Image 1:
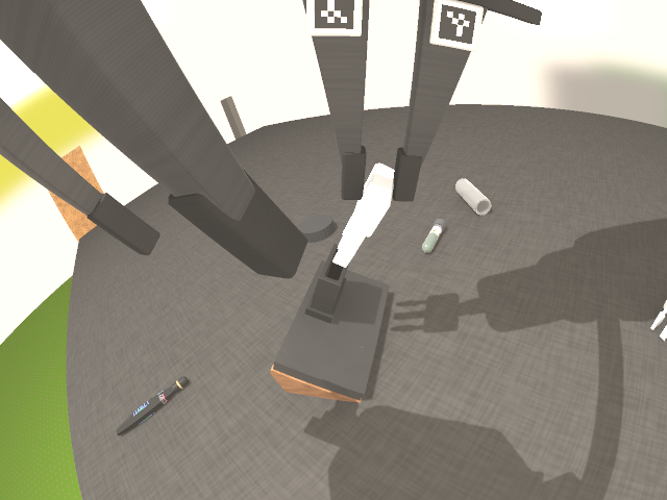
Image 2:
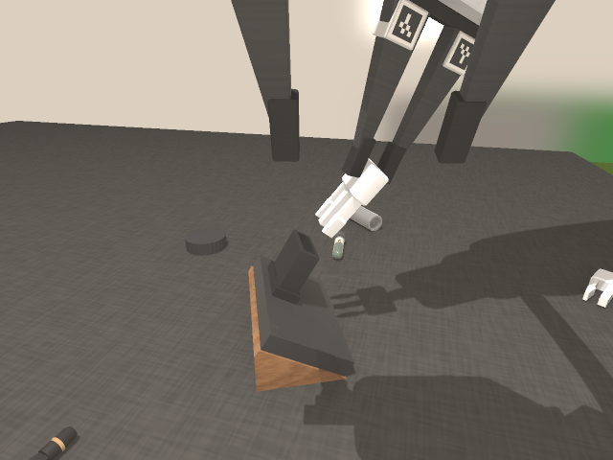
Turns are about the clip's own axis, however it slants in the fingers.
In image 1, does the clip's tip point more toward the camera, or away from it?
Away

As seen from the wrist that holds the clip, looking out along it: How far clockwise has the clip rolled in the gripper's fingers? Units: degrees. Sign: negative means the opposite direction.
+15
